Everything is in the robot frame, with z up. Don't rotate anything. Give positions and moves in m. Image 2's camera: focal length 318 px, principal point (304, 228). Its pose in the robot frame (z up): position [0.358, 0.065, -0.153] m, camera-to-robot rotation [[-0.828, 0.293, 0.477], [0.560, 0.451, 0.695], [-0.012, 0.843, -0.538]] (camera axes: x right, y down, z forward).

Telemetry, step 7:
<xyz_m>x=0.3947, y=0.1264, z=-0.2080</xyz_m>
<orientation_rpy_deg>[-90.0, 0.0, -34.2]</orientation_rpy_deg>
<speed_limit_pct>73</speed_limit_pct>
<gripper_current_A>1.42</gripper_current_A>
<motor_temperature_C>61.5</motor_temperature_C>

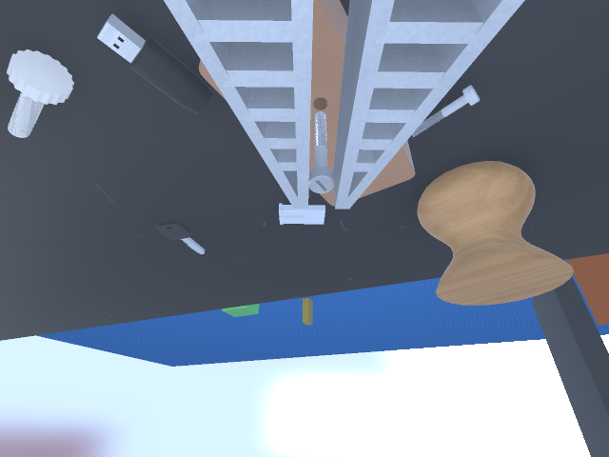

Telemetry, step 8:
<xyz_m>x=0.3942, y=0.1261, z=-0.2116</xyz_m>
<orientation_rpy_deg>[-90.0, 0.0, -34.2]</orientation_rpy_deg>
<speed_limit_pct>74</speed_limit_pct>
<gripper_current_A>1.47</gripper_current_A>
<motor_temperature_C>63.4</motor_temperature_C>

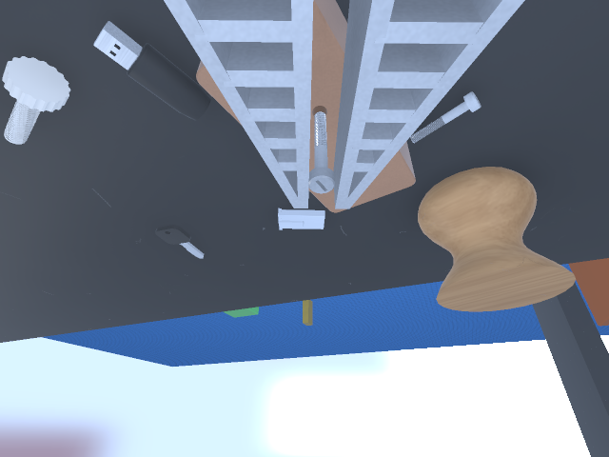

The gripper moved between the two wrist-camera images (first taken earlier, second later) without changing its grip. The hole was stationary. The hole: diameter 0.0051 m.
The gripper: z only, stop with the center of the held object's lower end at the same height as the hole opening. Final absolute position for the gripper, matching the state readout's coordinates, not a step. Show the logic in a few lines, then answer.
Now at x=0.3942, y=0.1261, z=-0.2116
Move by x=0.0000, y=0.0000, z=-0.0040
x: 0.3942 + 0.0000 = 0.3942
y: 0.1261 + 0.0000 = 0.1261
z: -0.2116 - 0.0040 = -0.2156
Answer: x=0.3942, y=0.1261, z=-0.2156

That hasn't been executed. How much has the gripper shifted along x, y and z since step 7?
x=-0.0005, y=-0.0003, z=-0.0036
